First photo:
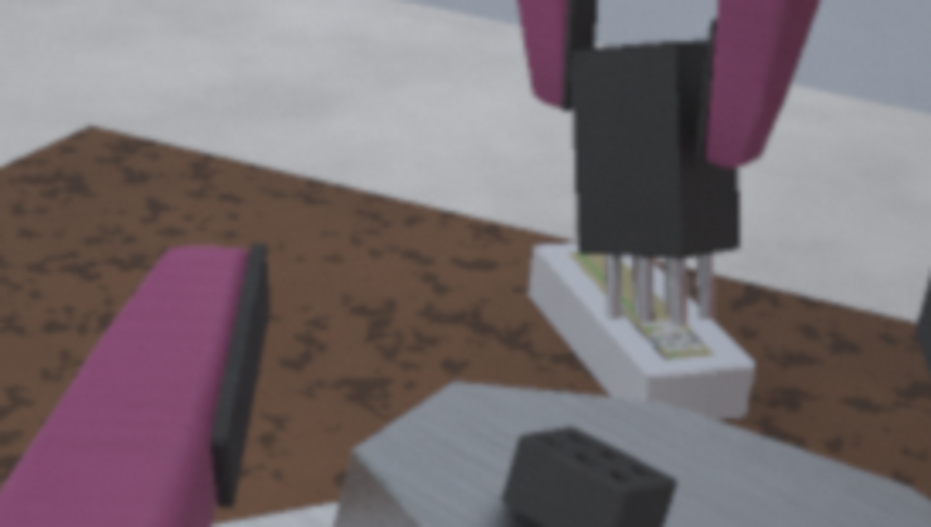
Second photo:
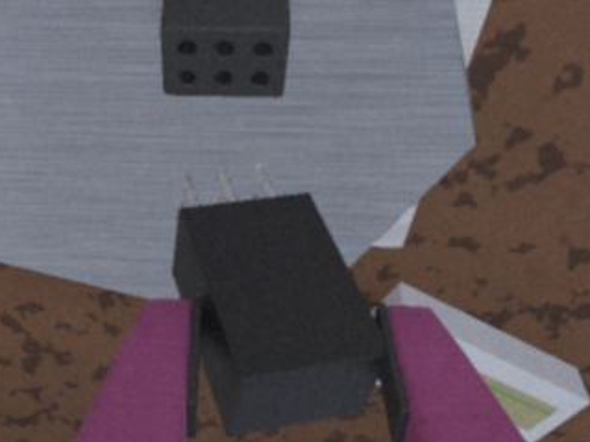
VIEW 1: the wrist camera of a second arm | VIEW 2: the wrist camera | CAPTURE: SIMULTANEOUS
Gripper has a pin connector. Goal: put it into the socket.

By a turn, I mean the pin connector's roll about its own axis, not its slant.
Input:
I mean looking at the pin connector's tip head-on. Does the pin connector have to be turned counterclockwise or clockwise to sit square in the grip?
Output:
Clockwise
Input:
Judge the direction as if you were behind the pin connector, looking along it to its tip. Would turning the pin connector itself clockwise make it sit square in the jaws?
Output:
No
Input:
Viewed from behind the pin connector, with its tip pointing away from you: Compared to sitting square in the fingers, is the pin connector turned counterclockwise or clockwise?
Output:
Clockwise
